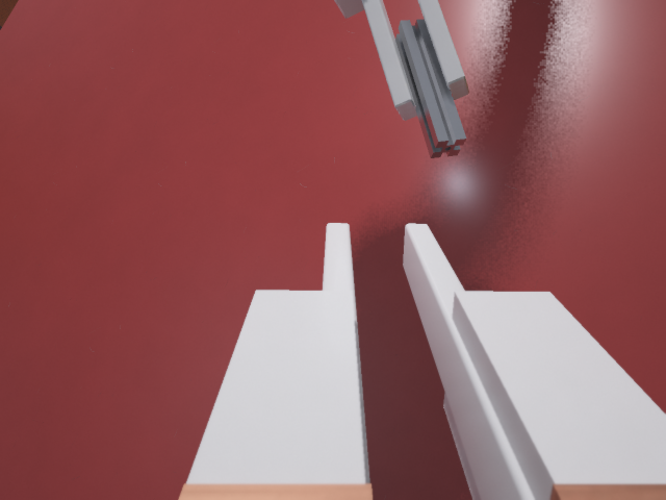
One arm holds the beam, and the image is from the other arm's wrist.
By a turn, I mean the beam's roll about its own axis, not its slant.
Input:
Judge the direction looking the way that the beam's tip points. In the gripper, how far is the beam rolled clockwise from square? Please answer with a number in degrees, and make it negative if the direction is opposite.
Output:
-29.4
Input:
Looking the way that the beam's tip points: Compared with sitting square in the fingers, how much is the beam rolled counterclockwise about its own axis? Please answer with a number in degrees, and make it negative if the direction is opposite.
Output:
29.4
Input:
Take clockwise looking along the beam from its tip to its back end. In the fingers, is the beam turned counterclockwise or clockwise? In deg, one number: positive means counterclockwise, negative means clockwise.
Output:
-29.4
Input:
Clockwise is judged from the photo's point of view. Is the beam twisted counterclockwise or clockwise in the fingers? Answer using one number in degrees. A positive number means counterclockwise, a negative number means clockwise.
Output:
-29.4
